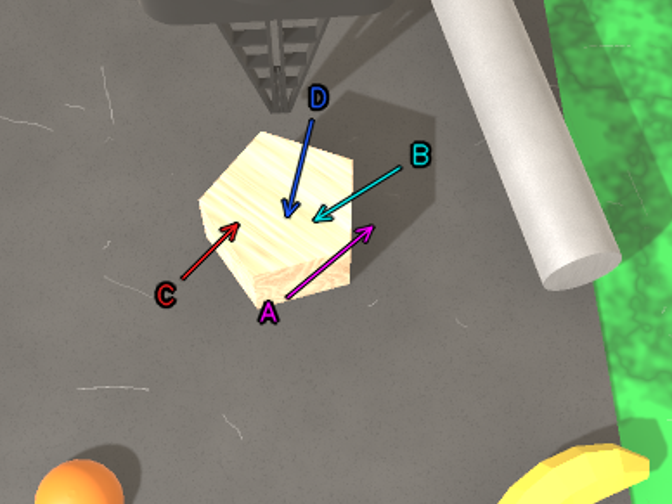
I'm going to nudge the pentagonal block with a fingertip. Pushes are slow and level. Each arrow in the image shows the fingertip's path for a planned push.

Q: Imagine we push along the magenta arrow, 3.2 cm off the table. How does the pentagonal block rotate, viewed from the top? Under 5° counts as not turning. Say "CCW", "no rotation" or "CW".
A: CCW
